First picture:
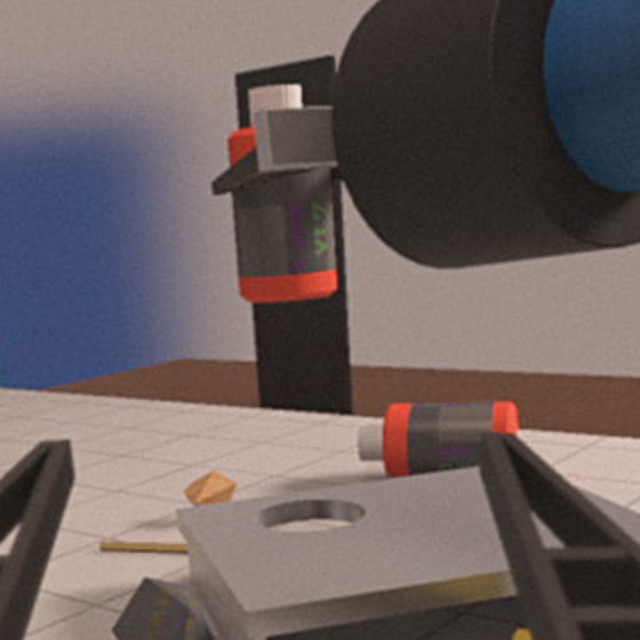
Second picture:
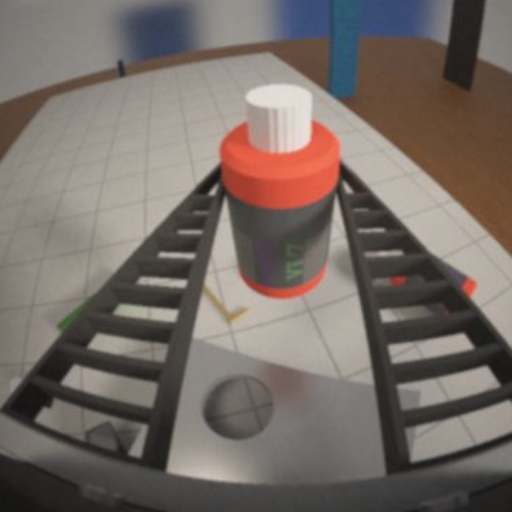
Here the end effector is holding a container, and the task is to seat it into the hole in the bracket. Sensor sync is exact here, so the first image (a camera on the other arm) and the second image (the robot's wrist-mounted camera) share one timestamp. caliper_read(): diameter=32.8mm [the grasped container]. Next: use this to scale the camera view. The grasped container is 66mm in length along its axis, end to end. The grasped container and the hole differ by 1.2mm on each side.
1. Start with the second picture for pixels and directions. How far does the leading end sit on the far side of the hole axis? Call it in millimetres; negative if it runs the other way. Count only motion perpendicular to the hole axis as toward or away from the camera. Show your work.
The second picture: leading end at [282, 265], hole at [236, 406]
The first picture: leading end at [288, 297], hole at [309, 514]
Let g be the gap along the axis, d the offset away from the second picture's camera, and s the offset to the right in the second picture
s ≈ 29.5 mm
In the second picture it looks 37.0 mm out along the axis: 0.26 g + 0.91 d - 0.34 s = 37.0
In the first picture it looks 73.9 mm out along the axis: 0.96 g + 0.2 d + 0.2 s = 73.9
Solving: g = 63.9 mm, d = 33.4 mm
Answer: +33.4

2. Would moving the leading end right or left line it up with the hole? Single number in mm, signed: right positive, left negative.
-29.5

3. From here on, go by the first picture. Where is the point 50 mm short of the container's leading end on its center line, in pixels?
[277, 140]

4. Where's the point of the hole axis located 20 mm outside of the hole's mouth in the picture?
[305, 452]

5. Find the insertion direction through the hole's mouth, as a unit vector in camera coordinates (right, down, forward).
[0.08, 0.96, 0.28]

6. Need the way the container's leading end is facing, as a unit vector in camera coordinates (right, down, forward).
[0.08, 0.96, 0.28]

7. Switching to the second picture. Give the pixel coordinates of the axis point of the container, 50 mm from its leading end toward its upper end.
[279, 149]

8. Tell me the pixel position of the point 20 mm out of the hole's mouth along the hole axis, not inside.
[231, 396]

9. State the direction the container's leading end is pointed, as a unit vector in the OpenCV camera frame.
[0.04, 0.80, 0.60]

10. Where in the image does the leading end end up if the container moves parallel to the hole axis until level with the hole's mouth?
[283, 337]

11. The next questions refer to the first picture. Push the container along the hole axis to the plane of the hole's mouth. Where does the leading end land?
[300, 479]
